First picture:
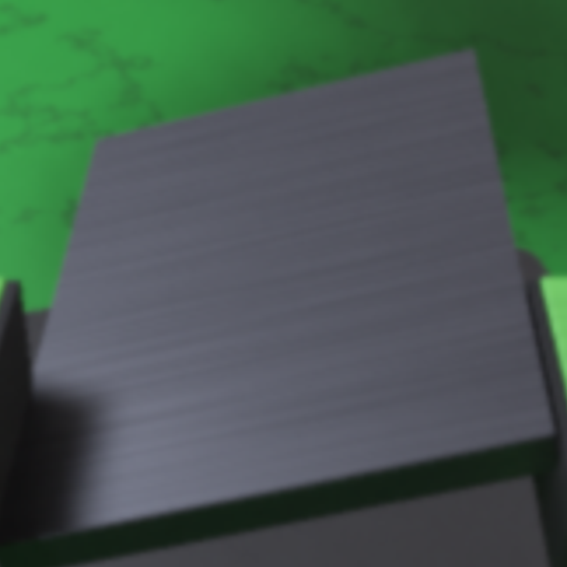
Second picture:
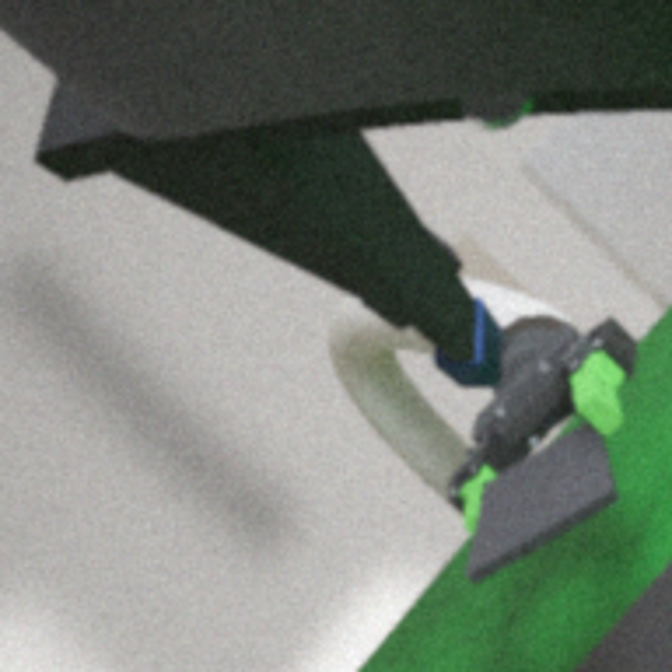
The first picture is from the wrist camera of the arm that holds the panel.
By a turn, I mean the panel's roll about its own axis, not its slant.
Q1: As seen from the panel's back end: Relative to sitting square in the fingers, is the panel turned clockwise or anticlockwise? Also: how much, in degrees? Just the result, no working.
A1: 15 degrees anticlockwise
